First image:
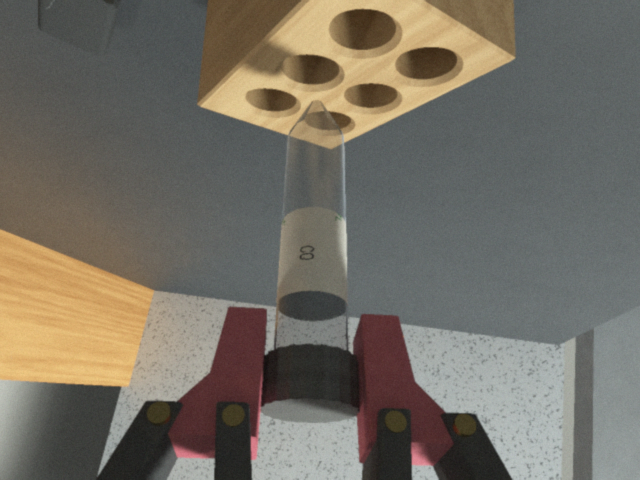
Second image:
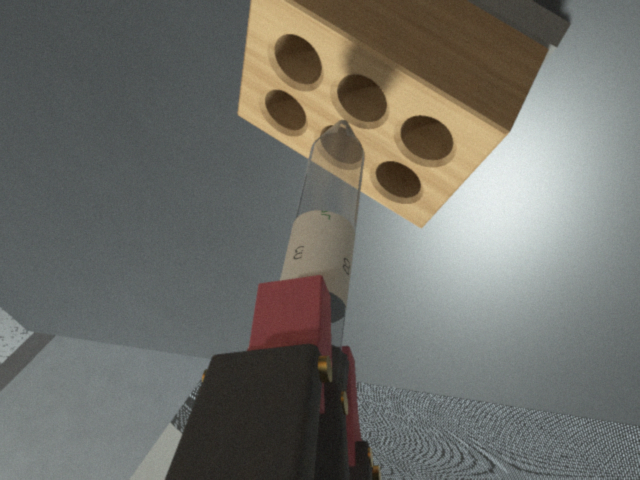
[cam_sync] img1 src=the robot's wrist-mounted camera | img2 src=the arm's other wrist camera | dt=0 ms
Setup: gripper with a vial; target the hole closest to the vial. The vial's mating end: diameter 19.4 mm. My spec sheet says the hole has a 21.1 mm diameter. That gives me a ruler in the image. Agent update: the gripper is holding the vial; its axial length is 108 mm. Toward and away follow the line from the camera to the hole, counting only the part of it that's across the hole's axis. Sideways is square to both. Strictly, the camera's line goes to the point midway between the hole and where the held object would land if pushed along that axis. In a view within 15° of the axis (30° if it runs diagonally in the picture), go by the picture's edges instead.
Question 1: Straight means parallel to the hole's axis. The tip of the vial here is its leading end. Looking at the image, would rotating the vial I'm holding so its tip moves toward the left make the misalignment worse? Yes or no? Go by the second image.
Yes
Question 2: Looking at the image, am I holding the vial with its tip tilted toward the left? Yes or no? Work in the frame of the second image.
Yes
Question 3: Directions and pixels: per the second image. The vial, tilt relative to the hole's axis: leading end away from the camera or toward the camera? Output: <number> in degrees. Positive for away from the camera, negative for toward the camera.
14
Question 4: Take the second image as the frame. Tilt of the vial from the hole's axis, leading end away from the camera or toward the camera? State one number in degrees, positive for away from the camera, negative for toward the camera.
14
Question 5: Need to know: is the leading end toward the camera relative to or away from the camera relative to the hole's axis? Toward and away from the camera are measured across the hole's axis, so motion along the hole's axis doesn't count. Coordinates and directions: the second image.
away
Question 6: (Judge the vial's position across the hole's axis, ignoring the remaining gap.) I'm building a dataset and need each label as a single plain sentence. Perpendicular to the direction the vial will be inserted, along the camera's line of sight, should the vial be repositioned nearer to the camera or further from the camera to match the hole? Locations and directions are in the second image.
It should be repositioned nearer to the camera.
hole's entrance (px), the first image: x=310, y=74
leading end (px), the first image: x=316, y=105
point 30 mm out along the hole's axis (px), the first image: x=305, y=152
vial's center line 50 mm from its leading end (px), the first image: x=314, y=216
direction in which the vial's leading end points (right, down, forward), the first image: [0.02, -0.84, 0.54]
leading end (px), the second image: x=342, y=125
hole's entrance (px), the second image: x=359, y=102
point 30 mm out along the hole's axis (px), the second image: x=321, y=152
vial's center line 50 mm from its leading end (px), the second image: x=325, y=223
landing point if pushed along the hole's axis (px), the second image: x=355, y=108
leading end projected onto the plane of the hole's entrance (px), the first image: x=318, y=78
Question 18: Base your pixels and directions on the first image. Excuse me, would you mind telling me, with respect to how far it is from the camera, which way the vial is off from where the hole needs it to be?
Too far from the camera
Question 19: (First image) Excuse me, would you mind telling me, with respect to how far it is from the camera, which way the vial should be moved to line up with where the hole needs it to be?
Nearer the camera
